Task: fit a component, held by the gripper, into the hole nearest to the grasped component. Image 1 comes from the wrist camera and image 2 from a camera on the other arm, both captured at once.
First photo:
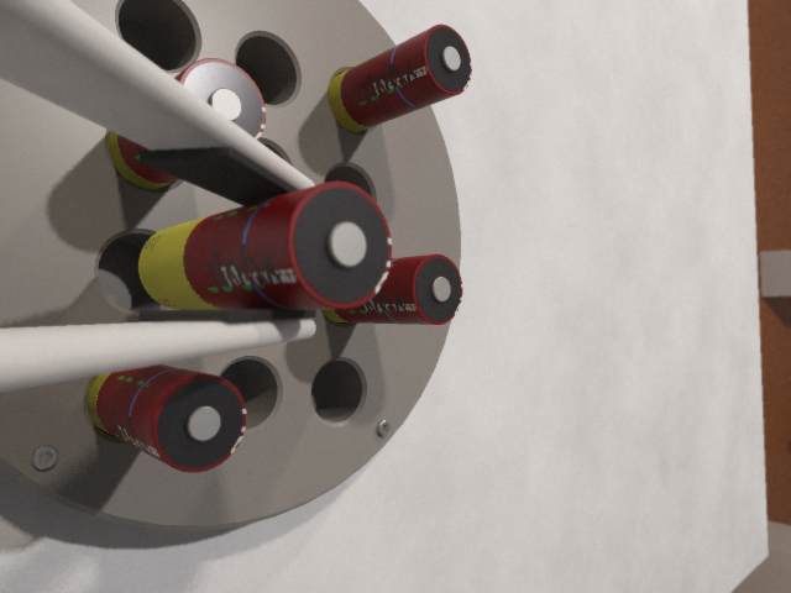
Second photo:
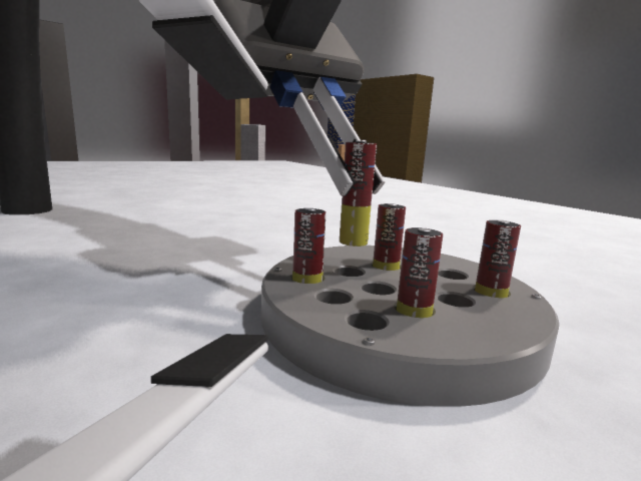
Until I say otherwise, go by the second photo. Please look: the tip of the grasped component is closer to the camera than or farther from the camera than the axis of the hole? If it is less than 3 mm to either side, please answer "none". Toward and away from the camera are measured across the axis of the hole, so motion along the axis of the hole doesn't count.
none
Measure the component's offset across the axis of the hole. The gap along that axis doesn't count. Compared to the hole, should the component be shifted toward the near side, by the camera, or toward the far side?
Toward the far side, 1.8 mm.
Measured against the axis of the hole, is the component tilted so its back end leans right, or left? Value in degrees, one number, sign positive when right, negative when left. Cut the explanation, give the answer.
0
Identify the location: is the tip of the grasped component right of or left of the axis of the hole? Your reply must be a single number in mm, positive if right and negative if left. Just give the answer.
1.5
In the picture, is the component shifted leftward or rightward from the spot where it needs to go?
It's shifted rightward.
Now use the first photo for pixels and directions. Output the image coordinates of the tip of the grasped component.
(181, 268)
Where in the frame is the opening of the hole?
(141, 272)
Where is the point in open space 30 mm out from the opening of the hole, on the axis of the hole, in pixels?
(183, 266)
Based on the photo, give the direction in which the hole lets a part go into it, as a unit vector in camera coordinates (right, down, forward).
[-0.65, 0.02, 0.76]
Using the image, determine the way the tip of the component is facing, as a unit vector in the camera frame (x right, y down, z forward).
[-0.65, 0.02, 0.76]
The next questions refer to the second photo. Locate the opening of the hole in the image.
(349, 270)
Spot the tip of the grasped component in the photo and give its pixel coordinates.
(353, 242)
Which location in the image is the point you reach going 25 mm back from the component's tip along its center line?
(356, 208)
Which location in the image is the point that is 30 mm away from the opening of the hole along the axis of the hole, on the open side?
(352, 231)
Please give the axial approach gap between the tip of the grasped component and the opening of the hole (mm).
22.4
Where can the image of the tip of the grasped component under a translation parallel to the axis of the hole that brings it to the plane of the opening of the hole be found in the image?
(351, 271)
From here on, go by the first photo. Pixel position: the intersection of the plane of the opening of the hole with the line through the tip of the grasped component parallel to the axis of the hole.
(150, 272)
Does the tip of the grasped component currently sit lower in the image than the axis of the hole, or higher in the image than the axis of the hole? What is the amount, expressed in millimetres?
0.4 mm lower
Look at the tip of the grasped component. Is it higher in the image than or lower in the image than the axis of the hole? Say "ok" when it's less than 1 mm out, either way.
ok
